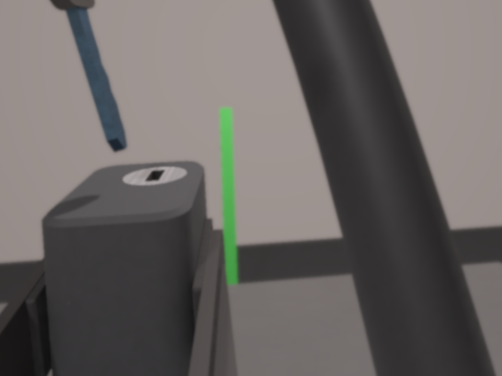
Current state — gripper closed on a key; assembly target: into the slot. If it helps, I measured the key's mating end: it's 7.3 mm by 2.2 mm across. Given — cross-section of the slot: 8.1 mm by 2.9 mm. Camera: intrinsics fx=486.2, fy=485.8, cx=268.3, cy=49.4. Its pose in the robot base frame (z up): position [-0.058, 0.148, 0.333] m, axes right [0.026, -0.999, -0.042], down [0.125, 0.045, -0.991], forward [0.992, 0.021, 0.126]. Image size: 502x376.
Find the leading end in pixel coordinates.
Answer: (120, 149)

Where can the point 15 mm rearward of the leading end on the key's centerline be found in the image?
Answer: (98, 77)

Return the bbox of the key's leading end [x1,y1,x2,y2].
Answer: [114, 146, 127, 152]

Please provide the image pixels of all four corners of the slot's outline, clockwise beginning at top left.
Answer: (152, 170), (165, 169), (158, 180), (144, 181)

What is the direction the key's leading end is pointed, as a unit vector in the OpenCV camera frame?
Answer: [0.28, 0.96, 0.06]

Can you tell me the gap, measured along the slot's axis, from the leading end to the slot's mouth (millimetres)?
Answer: 7 mm

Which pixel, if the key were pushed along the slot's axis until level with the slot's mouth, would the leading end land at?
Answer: (123, 185)

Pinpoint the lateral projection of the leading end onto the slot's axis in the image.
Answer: (153, 141)

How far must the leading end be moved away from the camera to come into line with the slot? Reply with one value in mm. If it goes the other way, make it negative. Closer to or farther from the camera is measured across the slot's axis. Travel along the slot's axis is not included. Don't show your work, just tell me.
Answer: 4

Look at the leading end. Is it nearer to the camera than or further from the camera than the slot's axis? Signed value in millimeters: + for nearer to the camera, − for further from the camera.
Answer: 4

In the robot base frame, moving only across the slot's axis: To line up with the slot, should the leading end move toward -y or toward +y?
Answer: -y

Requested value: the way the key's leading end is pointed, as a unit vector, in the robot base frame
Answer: [0.19, -0.23, -0.95]

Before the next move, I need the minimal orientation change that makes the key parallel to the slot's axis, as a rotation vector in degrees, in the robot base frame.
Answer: [13, 2, 2]

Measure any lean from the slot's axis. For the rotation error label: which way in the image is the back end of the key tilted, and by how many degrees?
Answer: Left, 13°

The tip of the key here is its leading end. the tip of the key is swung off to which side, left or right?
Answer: right

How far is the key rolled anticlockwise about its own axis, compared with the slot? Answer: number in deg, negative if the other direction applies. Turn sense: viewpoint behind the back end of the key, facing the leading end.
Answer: 2
